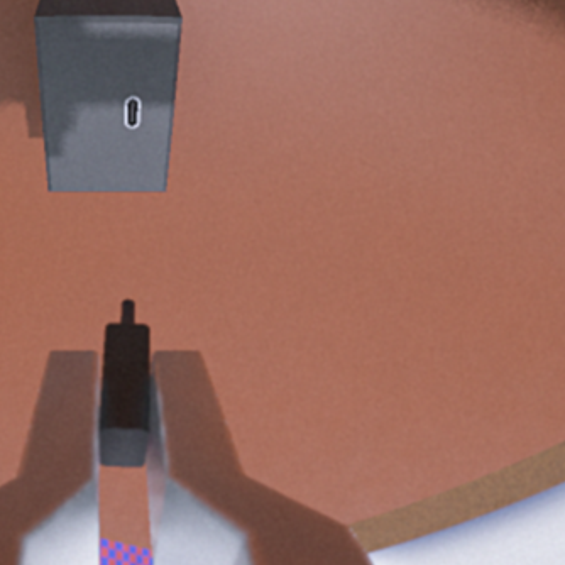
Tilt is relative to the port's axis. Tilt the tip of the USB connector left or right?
Left
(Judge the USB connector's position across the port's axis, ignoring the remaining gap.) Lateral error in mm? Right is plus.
-3.4 mm
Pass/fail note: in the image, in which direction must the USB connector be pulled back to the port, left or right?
Right
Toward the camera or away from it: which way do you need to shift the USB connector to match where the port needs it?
Toward
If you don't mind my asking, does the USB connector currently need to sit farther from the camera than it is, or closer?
closer
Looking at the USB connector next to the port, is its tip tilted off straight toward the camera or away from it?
Its tip is tilted off away from the camera.
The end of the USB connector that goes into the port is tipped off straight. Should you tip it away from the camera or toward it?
toward
